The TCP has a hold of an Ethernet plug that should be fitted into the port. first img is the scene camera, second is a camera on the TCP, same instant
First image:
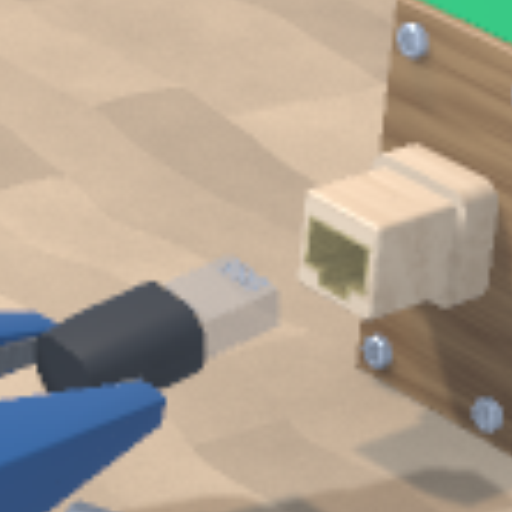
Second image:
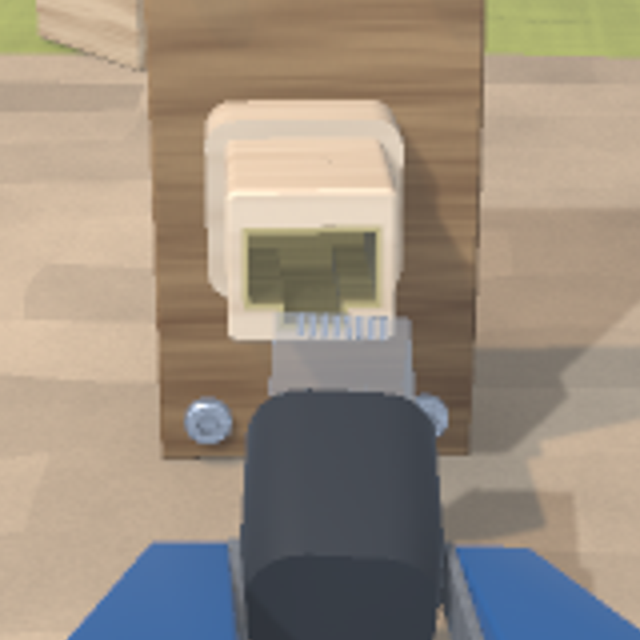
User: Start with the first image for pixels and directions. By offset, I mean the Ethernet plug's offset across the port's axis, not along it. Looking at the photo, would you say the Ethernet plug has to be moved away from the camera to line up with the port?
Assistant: Yes
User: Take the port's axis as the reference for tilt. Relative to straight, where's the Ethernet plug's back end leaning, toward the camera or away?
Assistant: It's leaning away from the camera.
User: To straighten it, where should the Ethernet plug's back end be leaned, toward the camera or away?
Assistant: It should be leaned toward the camera.
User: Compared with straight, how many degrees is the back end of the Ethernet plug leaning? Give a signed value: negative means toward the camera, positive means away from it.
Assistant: +8°
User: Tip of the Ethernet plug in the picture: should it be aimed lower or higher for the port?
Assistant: lower
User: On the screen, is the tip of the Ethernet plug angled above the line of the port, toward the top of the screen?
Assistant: Yes
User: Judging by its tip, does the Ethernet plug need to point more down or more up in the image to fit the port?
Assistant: down
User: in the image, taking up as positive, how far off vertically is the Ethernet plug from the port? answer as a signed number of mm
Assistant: -0.9 mm
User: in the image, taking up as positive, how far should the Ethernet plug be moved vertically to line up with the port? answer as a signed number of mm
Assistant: +0.9 mm
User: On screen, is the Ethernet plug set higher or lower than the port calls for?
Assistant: lower
